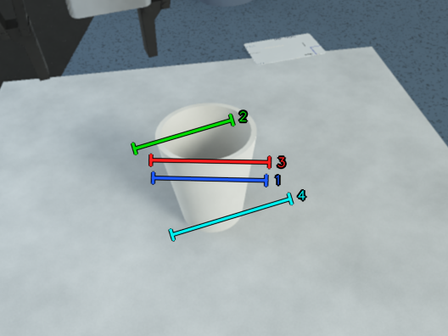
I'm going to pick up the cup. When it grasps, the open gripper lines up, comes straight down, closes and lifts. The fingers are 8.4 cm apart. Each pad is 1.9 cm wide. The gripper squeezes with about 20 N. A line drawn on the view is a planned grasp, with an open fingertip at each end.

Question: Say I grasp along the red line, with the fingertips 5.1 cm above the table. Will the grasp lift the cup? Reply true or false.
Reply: true
